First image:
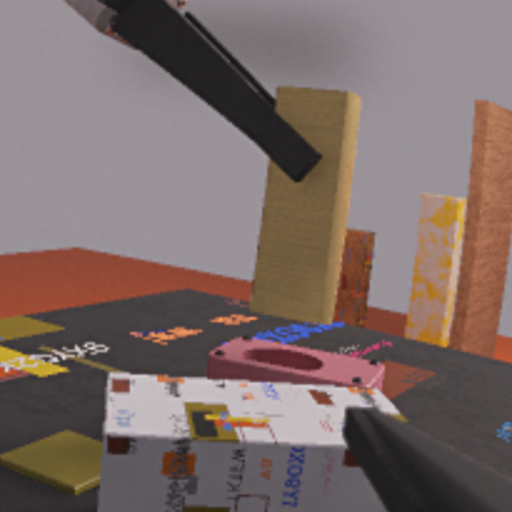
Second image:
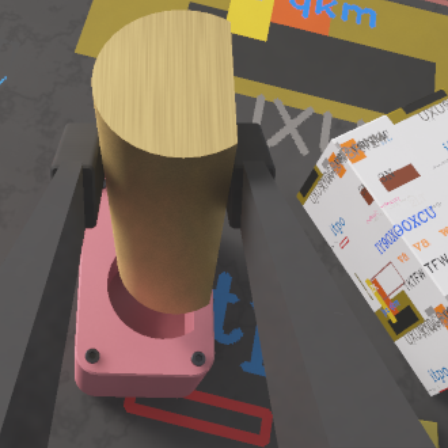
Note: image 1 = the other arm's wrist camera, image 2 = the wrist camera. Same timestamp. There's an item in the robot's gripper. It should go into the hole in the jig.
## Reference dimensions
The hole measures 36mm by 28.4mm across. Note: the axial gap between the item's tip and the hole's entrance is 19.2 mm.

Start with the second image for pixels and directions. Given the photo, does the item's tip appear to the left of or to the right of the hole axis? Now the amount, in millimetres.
1.2 mm right
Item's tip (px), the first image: [290, 316]
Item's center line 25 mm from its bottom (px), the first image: [299, 255]
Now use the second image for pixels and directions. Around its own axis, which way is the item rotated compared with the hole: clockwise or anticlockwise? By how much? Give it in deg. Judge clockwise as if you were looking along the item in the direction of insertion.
0°
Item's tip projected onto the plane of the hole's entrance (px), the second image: [167, 279]
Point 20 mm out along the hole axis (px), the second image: [169, 262]
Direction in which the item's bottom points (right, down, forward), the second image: [0.00, 0.49, 0.87]
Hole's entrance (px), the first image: [282, 359]
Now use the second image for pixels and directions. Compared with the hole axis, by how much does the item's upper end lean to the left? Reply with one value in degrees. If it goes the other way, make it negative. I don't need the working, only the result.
6
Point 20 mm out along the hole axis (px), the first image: [287, 312]
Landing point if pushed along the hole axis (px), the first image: [284, 361]
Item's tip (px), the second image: [175, 258]
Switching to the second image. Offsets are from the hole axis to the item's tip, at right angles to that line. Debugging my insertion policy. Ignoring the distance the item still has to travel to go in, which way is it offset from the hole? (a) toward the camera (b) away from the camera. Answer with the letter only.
b
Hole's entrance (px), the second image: [162, 284]
